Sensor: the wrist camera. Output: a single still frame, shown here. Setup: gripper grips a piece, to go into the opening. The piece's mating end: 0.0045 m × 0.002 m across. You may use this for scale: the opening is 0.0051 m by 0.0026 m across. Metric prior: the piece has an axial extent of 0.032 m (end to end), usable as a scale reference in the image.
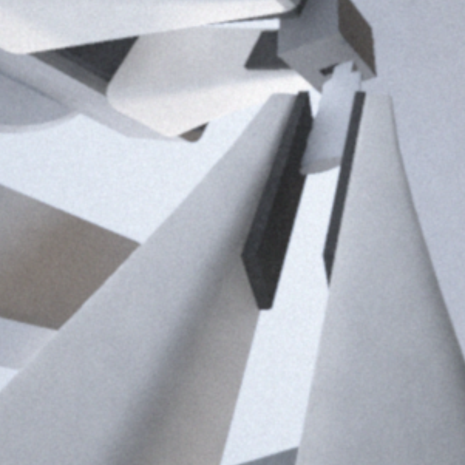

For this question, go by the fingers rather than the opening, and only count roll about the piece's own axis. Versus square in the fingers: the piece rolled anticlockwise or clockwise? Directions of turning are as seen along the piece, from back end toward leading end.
Anticlockwise
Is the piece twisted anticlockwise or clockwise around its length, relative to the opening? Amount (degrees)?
Can't tell exactly from this view: probably between 10 deg clockwise and 19 deg anticlockwise. A closer look or another angle would help.
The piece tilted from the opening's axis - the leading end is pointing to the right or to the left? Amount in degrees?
Right, 9 deg
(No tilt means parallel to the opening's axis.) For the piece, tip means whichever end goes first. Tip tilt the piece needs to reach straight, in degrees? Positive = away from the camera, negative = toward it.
-17°
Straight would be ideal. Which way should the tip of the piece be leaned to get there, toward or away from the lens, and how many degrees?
Toward the lens, 17°
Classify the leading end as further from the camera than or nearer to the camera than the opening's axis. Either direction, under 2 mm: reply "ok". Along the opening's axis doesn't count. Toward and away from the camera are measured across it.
Nearer
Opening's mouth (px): (331, 70)
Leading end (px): (346, 66)
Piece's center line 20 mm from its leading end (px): (333, 122)
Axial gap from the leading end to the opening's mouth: 2 mm
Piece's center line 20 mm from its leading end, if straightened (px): (350, 142)
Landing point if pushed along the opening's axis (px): (346, 58)
